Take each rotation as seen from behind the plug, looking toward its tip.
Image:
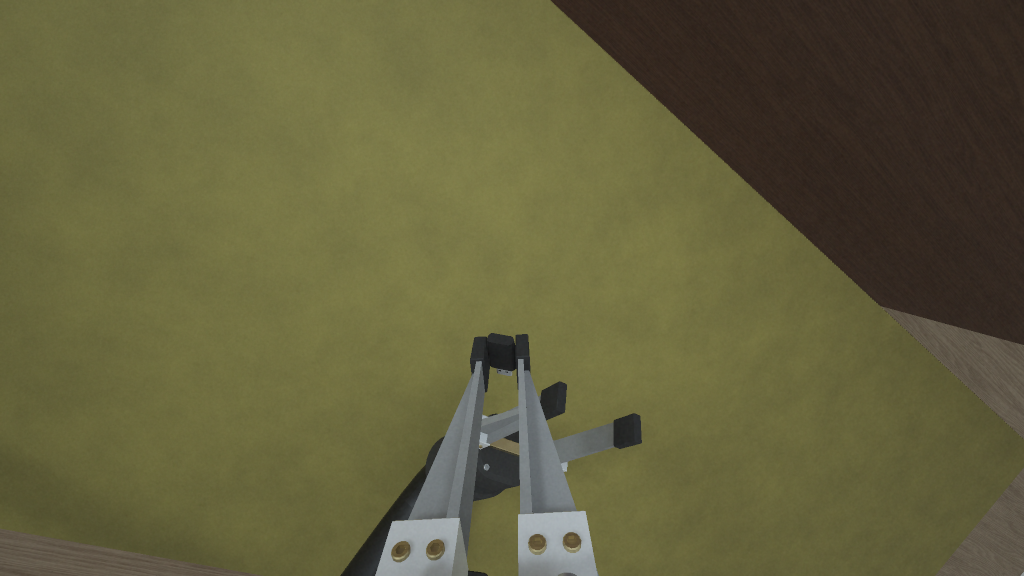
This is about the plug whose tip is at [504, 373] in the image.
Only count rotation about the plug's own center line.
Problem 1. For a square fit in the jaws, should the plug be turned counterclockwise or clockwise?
counterclockwise
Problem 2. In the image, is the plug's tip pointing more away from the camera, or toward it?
away
